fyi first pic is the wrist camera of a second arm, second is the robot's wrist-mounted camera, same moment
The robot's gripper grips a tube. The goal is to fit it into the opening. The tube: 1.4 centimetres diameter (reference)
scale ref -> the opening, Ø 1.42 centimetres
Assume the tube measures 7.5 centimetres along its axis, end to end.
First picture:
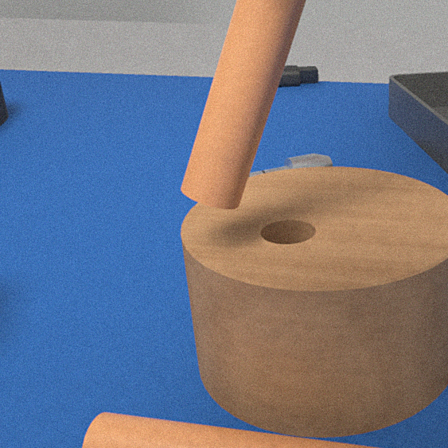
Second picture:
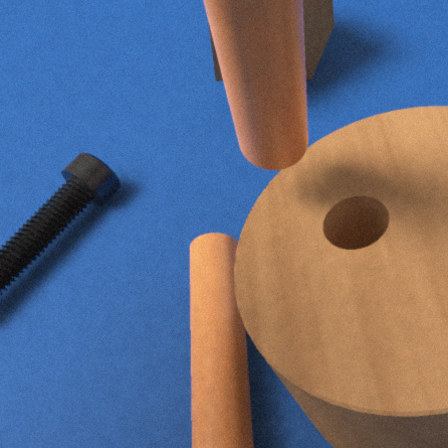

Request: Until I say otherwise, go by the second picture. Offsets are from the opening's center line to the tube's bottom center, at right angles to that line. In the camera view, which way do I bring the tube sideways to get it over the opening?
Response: To the right
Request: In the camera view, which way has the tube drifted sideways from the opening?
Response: To the left
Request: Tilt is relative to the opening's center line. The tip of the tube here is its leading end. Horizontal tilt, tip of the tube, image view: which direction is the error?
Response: Left
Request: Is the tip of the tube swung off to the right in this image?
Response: No.
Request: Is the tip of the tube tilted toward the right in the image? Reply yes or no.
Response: no
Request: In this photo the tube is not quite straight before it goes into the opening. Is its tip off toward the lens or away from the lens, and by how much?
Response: Away from the lens, 20°
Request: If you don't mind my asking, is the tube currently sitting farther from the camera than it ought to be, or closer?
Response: farther
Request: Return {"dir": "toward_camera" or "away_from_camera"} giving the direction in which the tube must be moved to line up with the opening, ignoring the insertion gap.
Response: {"dir": "toward_camera"}
